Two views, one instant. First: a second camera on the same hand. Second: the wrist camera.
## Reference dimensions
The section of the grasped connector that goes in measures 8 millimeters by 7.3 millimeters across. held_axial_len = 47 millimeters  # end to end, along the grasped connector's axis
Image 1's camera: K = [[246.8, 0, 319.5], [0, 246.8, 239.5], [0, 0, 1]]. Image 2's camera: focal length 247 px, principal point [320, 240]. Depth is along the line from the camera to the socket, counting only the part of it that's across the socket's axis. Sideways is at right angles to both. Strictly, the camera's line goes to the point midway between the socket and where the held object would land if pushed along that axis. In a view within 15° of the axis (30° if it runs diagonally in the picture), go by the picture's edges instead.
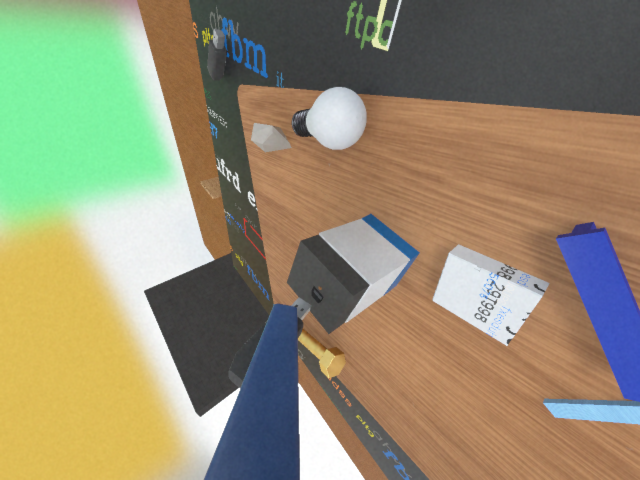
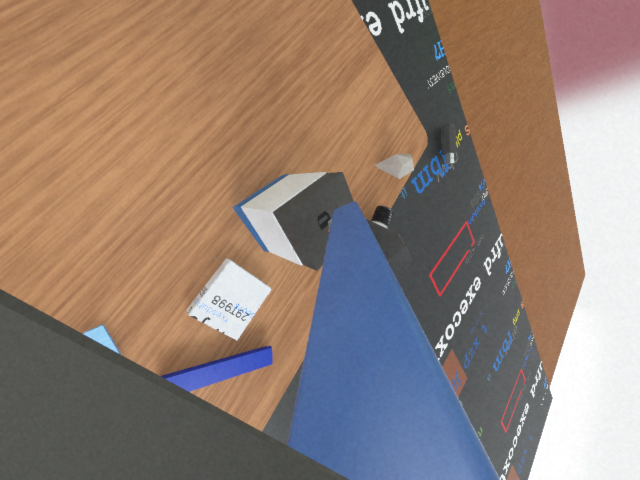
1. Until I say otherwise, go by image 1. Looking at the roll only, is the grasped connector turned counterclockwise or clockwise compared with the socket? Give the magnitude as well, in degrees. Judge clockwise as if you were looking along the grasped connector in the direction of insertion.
6° counterclockwise
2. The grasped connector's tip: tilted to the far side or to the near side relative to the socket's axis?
far side
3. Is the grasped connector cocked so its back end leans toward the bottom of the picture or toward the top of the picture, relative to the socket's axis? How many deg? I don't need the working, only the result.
16° down
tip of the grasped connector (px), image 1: [304, 305]
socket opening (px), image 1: [316, 295]
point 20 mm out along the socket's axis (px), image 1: [287, 311]
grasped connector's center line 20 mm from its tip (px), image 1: [280, 332]
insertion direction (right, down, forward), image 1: [0.72, -0.26, 0.65]
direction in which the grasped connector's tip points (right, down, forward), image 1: [0.50, -0.43, 0.75]
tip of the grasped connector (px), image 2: [335, 223]
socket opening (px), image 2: [324, 219]
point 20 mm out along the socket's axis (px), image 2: [351, 224]
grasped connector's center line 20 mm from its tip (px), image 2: [356, 236]
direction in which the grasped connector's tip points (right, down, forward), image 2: [-0.40, -0.34, 0.85]
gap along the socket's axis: 10.3 mm
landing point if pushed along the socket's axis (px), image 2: [322, 221]
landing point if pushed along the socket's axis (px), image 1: [318, 297]
